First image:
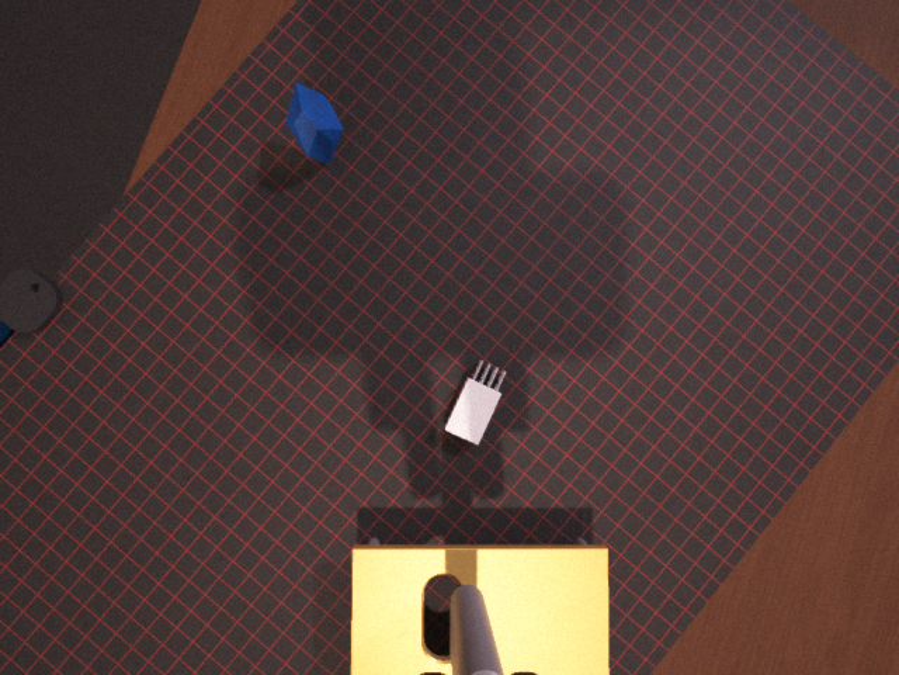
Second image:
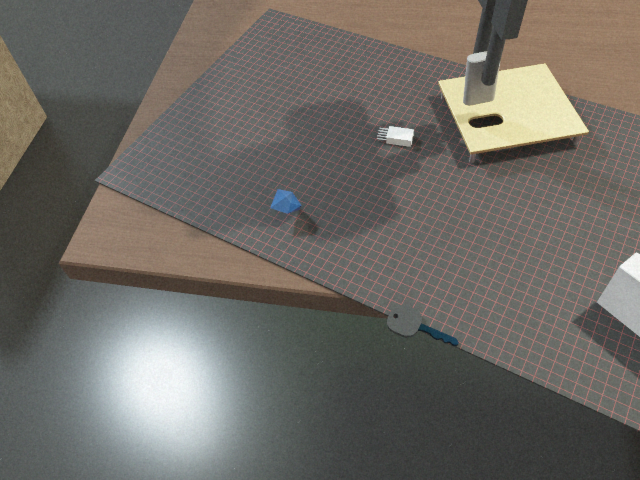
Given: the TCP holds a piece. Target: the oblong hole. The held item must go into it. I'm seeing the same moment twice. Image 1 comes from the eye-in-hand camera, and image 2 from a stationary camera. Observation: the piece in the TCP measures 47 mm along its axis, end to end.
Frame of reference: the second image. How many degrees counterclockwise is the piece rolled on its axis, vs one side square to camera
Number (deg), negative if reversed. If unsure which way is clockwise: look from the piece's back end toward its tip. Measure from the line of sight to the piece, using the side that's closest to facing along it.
24
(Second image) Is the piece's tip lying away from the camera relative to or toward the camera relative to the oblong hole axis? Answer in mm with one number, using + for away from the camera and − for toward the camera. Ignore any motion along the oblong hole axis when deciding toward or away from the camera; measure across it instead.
4
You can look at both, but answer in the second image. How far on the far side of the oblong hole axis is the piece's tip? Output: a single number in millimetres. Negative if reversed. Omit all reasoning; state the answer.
4
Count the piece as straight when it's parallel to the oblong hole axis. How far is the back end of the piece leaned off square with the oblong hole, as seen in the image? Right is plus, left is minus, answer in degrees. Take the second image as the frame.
-3°
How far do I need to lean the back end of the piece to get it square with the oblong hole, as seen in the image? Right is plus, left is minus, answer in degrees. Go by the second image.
3°
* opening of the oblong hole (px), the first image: x=443, y=618
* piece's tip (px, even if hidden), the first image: x=467, y=627
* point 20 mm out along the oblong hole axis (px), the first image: x=444, y=652
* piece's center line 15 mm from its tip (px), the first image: x=471, y=653
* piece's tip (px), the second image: x=478, y=100
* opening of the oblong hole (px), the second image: x=486, y=120
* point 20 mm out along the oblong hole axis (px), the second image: x=490, y=103
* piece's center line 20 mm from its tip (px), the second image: x=480, y=82
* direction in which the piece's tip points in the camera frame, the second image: [0.11, 0.60, 0.79]
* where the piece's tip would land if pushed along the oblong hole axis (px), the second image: x=475, y=115
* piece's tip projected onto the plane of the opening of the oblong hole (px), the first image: x=464, y=598
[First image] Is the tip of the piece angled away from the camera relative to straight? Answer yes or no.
yes
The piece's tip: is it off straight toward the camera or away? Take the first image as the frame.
Away, by 3°.
